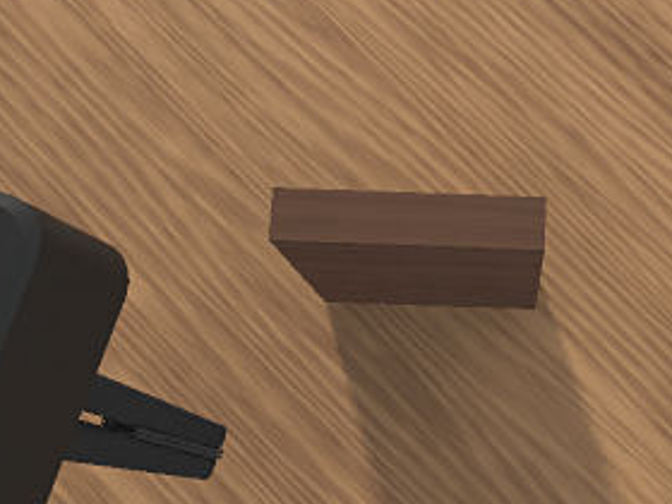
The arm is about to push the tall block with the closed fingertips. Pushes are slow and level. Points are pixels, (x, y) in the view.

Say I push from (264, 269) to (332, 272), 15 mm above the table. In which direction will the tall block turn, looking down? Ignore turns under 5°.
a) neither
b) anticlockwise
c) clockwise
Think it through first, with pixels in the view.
In the view, it goes mostly right.
The center of mass is at (421, 256). Projected to the push's height, it's at (427, 276).
The push's line passes through the center of mass.
Pushing right, through the center of mass, slides it with almost no turn.
Answer: a
